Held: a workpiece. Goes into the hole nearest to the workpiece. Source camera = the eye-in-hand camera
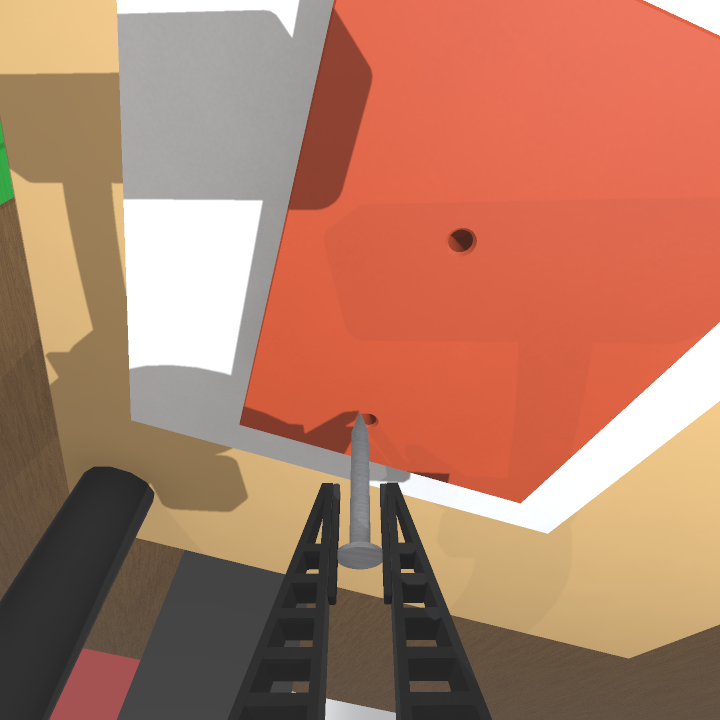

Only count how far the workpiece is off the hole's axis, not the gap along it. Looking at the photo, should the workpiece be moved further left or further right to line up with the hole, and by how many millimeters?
Further right, 2.2 mm
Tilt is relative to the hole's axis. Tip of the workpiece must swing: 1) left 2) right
2
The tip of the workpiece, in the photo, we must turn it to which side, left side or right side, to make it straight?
right
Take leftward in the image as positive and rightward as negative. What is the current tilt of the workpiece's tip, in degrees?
6°
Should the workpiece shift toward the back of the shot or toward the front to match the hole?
Toward the back
